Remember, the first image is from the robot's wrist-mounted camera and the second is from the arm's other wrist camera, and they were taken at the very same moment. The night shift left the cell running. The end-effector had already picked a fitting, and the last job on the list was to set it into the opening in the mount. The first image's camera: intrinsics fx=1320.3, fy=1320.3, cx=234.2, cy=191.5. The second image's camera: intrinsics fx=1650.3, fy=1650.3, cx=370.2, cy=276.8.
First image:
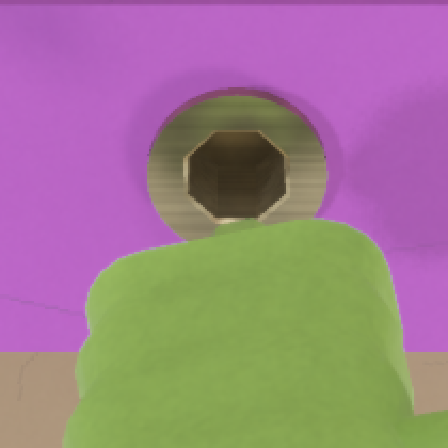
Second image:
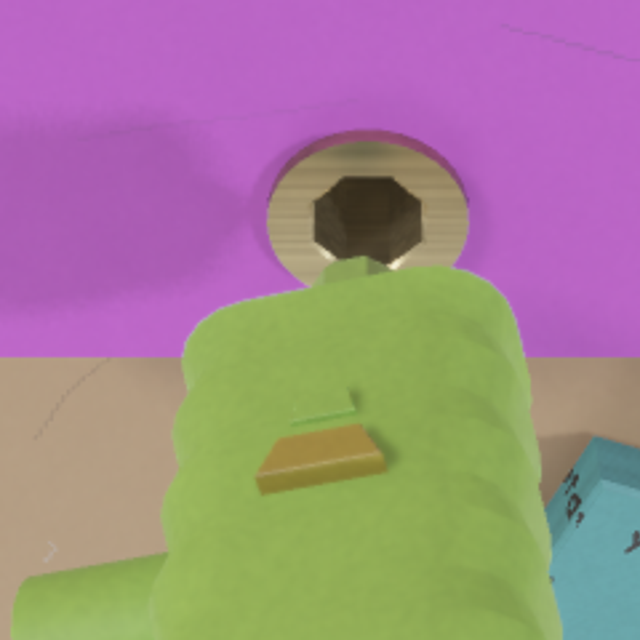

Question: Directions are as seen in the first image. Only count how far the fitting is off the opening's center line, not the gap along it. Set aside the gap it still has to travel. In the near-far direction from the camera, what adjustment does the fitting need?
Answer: Move it nearer the camera.

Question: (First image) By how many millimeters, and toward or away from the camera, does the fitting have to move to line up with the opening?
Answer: 1.5 mm toward the camera.

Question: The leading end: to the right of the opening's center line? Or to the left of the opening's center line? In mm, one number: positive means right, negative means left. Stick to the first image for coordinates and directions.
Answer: 0.7

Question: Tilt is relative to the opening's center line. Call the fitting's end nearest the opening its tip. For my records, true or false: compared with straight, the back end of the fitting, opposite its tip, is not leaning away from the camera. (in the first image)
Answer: False

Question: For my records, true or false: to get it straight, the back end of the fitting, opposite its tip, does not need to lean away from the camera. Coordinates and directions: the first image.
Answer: True
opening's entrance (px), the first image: [237, 177]
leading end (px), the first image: [245, 250]
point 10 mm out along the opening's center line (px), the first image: [237, 235]
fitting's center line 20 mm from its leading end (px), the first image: [246, 412]
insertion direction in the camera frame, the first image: [0.00, -0.48, 0.88]
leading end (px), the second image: [358, 291]
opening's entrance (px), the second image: [367, 224]
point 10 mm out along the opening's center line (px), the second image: [367, 306]
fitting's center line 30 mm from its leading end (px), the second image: [358, 593]
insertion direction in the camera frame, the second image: [0.00, -0.63, 0.78]
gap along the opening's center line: 10.0 mm
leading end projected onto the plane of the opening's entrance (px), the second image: [359, 209]
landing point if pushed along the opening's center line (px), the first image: [244, 192]
